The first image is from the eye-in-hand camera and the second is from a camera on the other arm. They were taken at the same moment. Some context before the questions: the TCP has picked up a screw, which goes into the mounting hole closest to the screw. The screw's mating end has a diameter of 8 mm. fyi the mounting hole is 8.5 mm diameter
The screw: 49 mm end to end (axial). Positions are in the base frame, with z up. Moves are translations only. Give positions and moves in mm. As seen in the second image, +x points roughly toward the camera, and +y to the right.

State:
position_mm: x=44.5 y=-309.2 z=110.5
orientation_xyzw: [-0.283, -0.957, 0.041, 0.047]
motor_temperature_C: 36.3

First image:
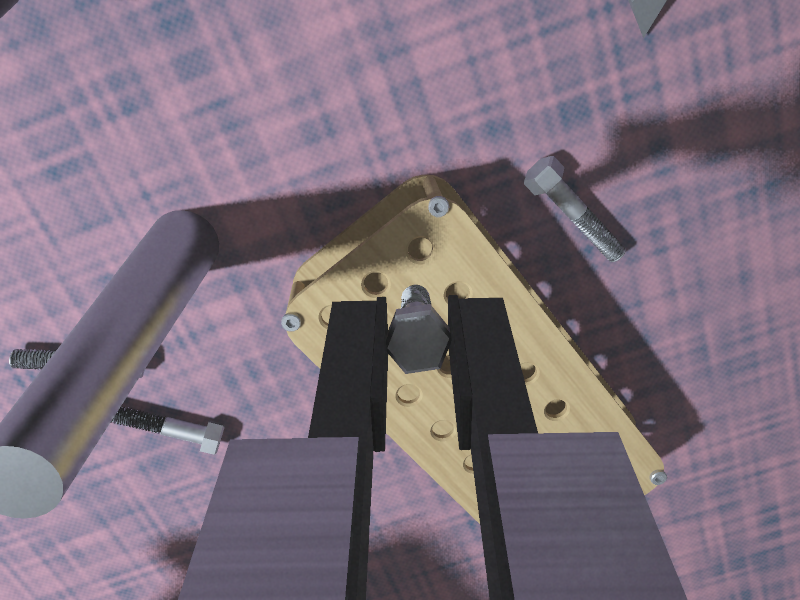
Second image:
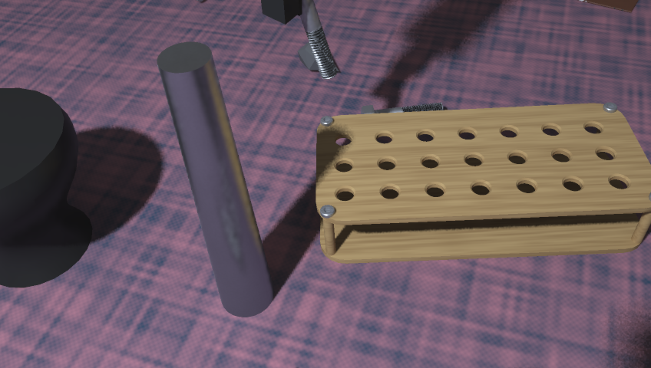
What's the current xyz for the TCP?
x=44.5 y=-309.2 z=110.5
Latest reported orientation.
[-0.283, -0.957, 0.041, 0.047]
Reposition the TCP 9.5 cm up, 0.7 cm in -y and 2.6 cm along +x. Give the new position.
x=70.5 y=-316.2 z=205.5
